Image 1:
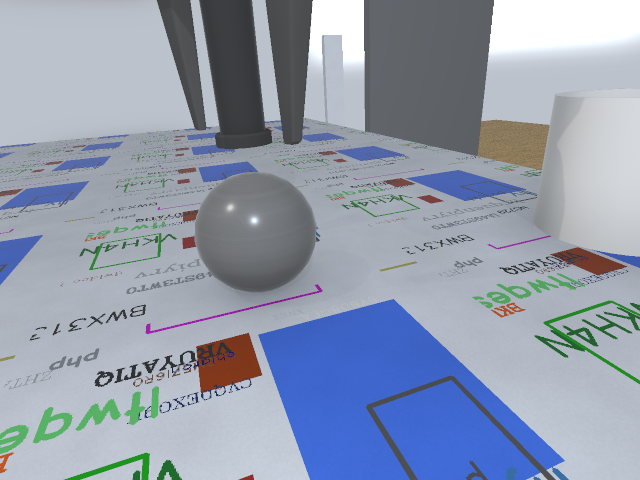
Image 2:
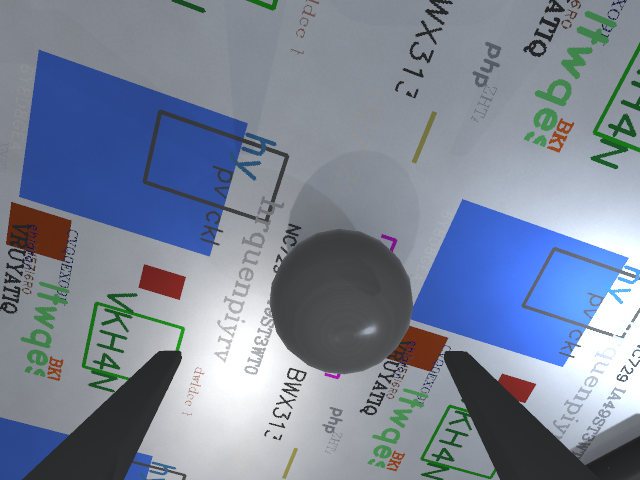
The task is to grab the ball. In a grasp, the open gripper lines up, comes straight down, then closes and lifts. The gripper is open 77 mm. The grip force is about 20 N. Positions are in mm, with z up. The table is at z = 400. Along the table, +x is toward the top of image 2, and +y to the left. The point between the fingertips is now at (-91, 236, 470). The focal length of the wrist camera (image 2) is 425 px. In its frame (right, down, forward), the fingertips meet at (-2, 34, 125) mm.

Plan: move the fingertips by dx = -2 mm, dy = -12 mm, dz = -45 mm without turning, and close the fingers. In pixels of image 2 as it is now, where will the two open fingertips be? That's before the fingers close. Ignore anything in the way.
(247, 296) and (441, 296)

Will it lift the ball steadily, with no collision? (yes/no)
yes
